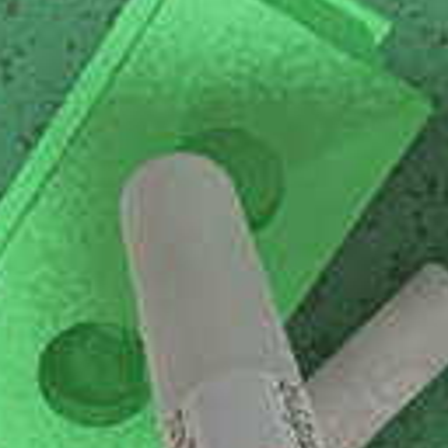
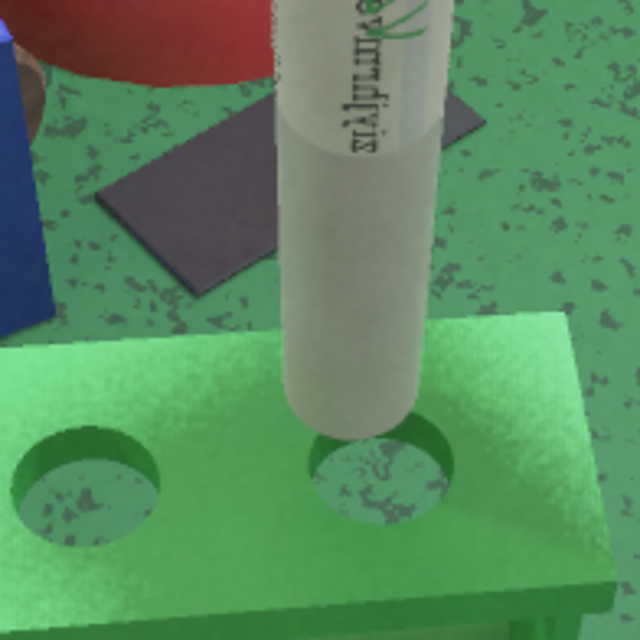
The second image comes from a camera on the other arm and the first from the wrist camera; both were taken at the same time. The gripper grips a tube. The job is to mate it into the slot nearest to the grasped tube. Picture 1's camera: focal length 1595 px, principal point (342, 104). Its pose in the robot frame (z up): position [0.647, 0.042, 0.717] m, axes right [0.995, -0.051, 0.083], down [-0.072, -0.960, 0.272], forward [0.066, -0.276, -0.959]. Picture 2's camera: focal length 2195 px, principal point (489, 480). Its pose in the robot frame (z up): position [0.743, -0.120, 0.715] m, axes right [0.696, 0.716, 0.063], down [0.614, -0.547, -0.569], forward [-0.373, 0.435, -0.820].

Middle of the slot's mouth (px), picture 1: (224, 185)
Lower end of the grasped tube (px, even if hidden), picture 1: (177, 203)
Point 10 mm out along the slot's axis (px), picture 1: (225, 210)
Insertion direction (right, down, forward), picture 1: [-0.08, -0.27, 0.96]
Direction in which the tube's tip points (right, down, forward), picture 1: [-0.20, -0.36, 0.91]
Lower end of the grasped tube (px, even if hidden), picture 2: (351, 384)
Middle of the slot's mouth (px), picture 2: (381, 463)
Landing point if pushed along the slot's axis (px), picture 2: (350, 427)
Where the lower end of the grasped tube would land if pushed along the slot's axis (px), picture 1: (178, 183)
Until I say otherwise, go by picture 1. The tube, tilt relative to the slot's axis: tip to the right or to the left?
Left
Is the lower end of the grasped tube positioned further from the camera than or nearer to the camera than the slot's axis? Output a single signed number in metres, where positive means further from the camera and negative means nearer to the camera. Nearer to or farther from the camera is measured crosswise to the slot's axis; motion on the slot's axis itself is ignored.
0.000
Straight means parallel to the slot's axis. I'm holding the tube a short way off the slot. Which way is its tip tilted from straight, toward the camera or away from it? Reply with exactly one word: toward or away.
toward
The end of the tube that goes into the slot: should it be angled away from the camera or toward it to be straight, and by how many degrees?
Away from the camera, 5°
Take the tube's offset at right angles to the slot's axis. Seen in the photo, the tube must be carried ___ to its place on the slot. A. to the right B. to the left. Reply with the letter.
A
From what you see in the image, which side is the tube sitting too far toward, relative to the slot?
The left
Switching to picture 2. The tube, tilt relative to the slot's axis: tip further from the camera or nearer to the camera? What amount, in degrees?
Further, 9°
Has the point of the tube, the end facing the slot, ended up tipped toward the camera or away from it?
Away from it
